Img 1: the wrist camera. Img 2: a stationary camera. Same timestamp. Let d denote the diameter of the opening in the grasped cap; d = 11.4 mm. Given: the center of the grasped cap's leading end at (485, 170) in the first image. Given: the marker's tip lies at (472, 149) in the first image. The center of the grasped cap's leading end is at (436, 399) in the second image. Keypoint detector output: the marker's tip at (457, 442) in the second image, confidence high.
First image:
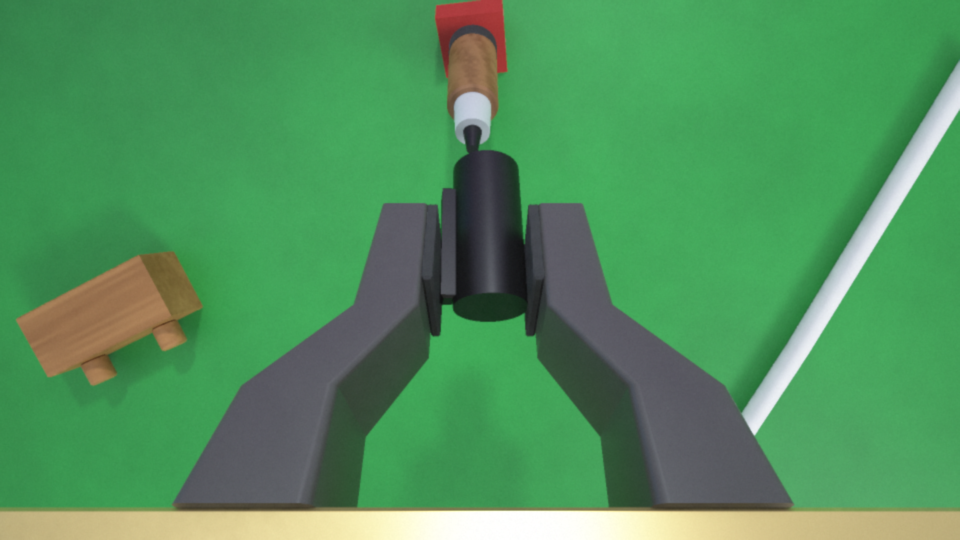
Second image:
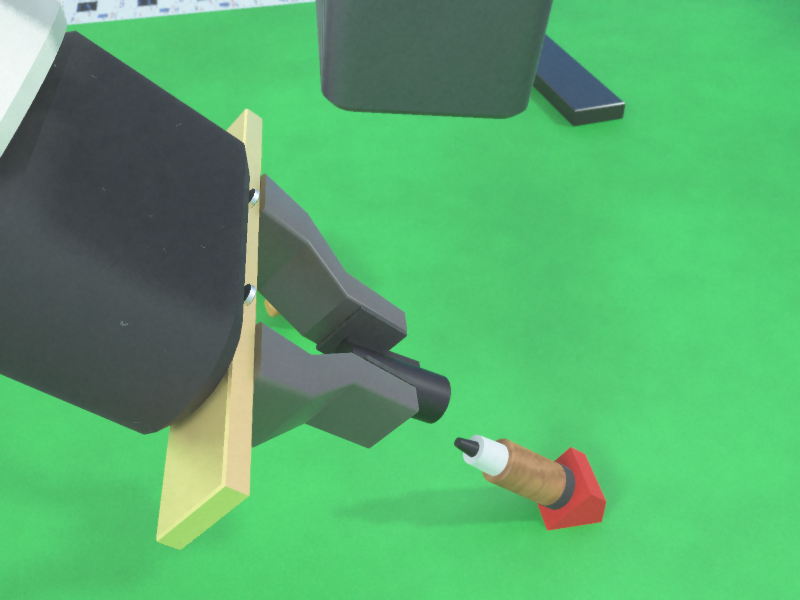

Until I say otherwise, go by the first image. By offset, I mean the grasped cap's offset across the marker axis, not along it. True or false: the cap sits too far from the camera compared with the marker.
False

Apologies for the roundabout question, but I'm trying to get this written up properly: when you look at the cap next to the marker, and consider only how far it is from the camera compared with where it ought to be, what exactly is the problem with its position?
It's too close to the camera

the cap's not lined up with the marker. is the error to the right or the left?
to the right

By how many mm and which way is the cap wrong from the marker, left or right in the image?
3.0 mm right

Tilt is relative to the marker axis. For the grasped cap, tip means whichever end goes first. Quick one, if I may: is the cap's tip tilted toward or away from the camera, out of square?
Toward

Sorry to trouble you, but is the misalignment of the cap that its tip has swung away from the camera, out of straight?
No

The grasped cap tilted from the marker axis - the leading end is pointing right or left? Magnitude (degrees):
left, 1°

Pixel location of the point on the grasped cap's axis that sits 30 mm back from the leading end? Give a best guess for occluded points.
(490, 303)

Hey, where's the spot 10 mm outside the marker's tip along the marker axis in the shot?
(472, 178)

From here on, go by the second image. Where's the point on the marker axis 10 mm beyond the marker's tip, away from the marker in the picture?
(432, 430)

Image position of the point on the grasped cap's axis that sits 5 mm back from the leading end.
(421, 394)

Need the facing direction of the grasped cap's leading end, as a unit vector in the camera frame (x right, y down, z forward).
[0.83, 0.33, 0.45]

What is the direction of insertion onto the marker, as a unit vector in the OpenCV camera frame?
[0.76, 0.41, 0.50]

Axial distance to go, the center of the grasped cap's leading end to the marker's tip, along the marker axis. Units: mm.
20.9 mm

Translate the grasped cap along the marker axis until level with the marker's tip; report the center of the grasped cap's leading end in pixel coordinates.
(491, 425)

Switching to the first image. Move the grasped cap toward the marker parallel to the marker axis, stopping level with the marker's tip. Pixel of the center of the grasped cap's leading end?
(484, 105)

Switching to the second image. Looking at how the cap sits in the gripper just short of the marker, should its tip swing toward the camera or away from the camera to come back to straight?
Its tip should swing 4° away from the camera.
